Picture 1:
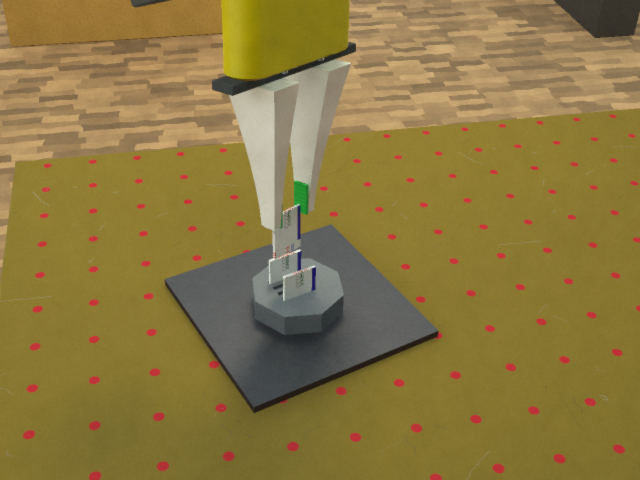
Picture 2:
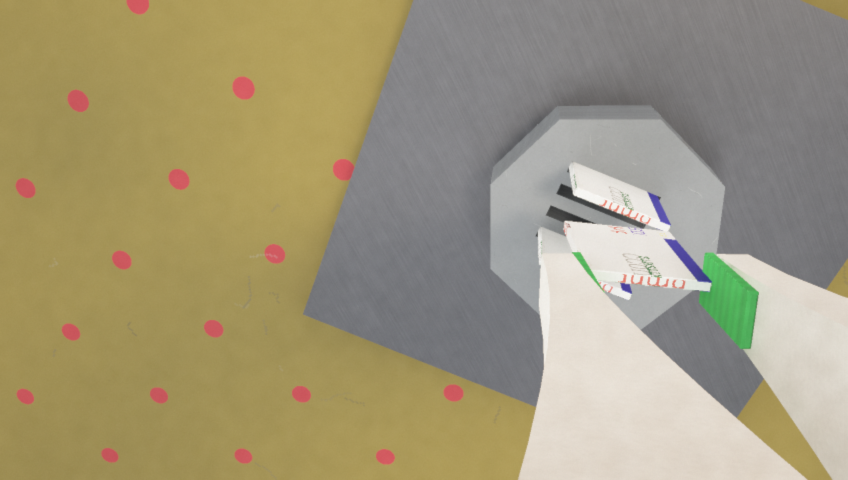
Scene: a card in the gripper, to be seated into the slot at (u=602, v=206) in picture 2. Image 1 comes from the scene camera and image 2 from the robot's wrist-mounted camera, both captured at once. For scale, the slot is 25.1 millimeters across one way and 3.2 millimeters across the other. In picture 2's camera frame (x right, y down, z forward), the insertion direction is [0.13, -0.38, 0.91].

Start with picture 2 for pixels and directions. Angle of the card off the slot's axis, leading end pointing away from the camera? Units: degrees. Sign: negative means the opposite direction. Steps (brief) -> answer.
If it were straight, the card would be seen about 23° from end-on
It's seen about 21° from end-on
Its rear end leans 23 - 21 = 2° toward the camera, so its leading end points away from the camera
So: 2
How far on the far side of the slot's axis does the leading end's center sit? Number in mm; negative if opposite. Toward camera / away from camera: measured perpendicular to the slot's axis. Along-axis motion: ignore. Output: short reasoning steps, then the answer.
Picture 2: leading end at (615, 230), slot at (602, 206)
Picture 1: leading end at (287, 252), slot at (289, 282)
Let g be the gap along the axis, d the offset away from picture 2's camera, and s the offset to the right in picture 2
s ≈ 1.6 mm
In picture 2 it looks 6.1 mm out along the axis: 0.35 g + 0.94 d - 0.01 s = 6.1
In picture 1 it looks 20.2 mm out along the axis: 0.77 g - 0.23 d + 0.6 s = 20.2
Solving: g = 24.2 mm, d = -2.5 mm
So: -2.5
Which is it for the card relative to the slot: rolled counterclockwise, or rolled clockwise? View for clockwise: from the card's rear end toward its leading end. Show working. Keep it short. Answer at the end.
Across its leading end, its midline runs from (564, 225) to (667, 235)
Matched to the slot, that would run from (568, 211) to (663, 248)
So it's rolled about 16° counterclockwise
So: Counterclockwise
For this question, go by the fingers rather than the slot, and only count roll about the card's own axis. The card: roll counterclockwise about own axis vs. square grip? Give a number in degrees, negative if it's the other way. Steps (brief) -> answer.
Across its leading end, its midline runs from (564, 225) to (667, 235)
Square in the fingers, that would run from (563, 229) to (668, 231)
So it's rolled about 5° clockwise
So: -5
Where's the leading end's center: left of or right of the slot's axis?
Right
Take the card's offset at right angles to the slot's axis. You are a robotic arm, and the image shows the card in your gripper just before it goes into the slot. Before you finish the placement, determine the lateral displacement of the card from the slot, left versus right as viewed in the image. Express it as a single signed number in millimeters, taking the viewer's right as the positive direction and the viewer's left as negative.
+1.6 mm
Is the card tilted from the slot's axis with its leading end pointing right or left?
Left
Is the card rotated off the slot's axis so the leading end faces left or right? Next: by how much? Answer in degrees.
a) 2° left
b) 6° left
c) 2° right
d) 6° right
b
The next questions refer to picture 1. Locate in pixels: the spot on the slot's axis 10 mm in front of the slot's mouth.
(289, 271)
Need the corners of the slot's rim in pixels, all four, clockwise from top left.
(272, 287), (304, 275), (306, 278), (274, 289)
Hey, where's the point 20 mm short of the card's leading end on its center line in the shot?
(286, 226)
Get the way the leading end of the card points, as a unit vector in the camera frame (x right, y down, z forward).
[-0.01, 0.86, 0.50]
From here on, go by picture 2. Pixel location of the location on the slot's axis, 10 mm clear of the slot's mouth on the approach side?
(606, 220)
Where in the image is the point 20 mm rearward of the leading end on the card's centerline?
(634, 259)
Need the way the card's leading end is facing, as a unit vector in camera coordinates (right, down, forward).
[0.06, -0.31, 0.95]
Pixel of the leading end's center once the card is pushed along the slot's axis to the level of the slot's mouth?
(605, 195)
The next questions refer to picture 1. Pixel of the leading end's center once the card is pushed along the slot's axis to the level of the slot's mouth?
(286, 280)
